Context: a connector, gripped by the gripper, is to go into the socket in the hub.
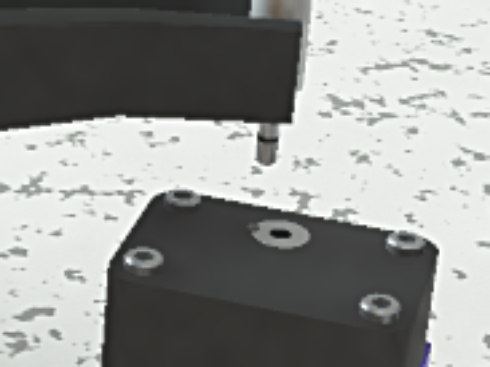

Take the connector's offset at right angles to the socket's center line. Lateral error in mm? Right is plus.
-4 mm
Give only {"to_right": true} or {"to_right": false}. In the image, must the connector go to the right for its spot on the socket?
{"to_right": true}
